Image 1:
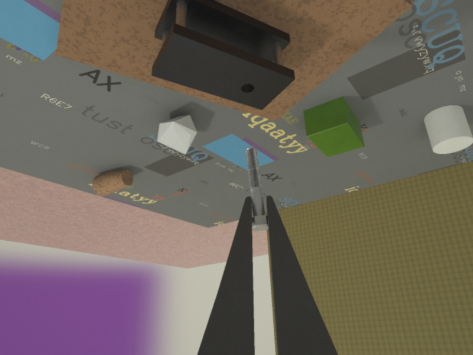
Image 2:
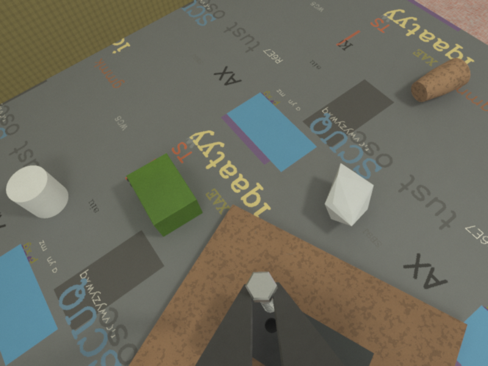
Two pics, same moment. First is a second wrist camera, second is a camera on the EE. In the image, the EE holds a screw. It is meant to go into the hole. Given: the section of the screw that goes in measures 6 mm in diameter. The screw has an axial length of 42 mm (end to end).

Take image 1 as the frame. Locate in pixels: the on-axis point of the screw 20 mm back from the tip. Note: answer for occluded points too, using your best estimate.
[255, 185]
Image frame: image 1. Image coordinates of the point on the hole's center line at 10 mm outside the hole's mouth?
[248, 103]
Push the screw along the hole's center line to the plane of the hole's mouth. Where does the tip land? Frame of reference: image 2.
[271, 316]
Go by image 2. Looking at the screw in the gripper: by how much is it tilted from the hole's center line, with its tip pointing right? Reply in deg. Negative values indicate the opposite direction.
3
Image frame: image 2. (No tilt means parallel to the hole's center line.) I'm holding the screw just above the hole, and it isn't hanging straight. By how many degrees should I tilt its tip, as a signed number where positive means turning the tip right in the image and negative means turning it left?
-3°
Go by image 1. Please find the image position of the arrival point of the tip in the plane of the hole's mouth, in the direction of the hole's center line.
[247, 93]
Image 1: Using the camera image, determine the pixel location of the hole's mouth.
[247, 88]
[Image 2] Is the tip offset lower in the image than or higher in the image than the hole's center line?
Higher
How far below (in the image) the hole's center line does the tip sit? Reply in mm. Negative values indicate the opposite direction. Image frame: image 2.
-4.2
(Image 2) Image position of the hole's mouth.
[271, 325]
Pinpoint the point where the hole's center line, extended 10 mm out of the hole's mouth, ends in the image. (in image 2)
[271, 323]
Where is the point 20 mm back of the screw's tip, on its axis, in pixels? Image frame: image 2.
[266, 297]
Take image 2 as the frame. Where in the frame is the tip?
[270, 305]
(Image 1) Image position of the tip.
[251, 149]
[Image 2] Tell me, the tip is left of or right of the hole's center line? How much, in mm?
0.1 mm left
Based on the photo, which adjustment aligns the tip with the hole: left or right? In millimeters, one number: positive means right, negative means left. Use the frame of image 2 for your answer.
0.1
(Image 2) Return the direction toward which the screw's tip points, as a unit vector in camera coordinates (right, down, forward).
[0.14, 0.46, 0.88]
